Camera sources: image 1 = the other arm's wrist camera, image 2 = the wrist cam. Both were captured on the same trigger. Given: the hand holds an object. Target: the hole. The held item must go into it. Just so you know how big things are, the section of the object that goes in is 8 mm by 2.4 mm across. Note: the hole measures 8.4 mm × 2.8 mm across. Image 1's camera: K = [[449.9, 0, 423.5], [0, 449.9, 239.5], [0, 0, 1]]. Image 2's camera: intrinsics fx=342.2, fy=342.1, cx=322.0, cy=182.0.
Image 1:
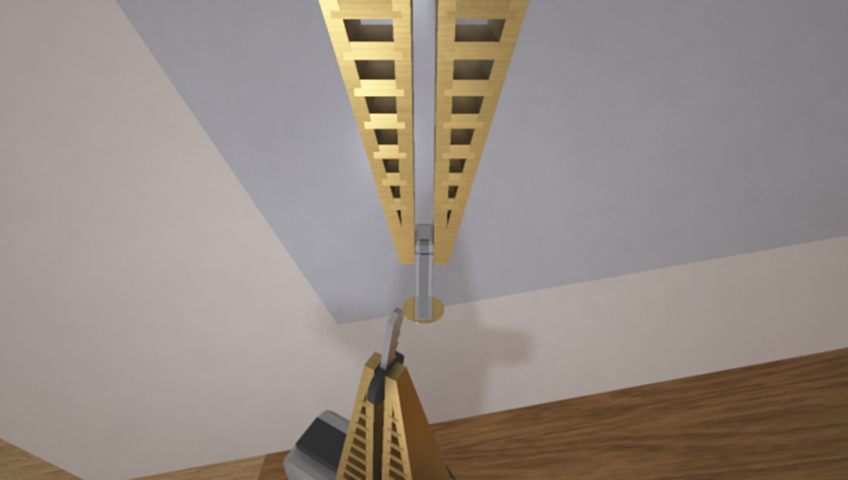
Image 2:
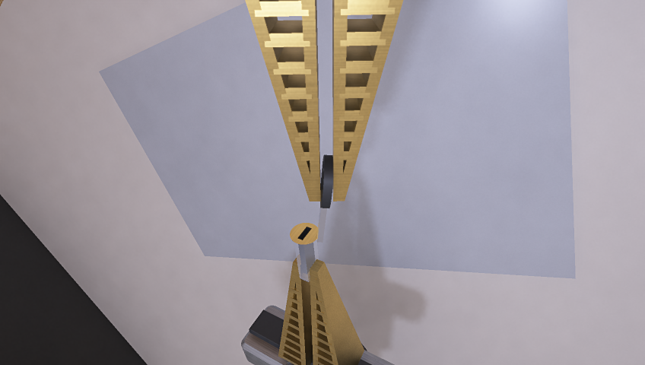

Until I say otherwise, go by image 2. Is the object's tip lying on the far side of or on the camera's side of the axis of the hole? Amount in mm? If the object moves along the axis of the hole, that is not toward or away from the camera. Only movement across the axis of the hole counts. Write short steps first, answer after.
Image 2: leading end at (319,239), hole at (304,233)
Image 1: leading end at (397,310), hole at (423,308)
Let g be the gap along the axis, d the offset away from image 2's camera, and s the offset to the right in image 2
s ≈ 6.5 mm
In image 2 it looks -3.7 mm out along the axis: 0.7 g + 0.72 d - 0.02 s = -3.7
In image 1 it looks 0.8 mm out along the axis: 0.74 g - 0.56 d - 0.38 s = 0.8
Solving: g = 0.4 mm, d = -5.3 mm
Answer: Camera's side, 5.3 mm

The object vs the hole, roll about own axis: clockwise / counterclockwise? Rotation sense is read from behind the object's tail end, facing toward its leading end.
Counterclockwise

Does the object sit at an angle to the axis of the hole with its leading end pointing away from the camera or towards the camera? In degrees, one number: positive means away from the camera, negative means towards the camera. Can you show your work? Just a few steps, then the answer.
If it were straight, the object would be seen about 43° from end-on
It's seen about 40° from end-on
Its tail end leans 43 - 40 = 3° towards the camera, so its leading end points away from the camera
Answer: 3

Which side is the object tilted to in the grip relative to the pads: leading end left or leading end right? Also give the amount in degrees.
Left, 6°
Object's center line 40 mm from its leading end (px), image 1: (384,386)
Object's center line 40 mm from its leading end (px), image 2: (327,171)
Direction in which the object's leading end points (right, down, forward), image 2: [-0.08, 0.75, 0.65]
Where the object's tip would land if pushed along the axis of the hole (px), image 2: (319,240)
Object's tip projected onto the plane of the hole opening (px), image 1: (397,309)

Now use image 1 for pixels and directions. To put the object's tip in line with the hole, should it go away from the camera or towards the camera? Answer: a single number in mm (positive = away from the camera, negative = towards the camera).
0.4
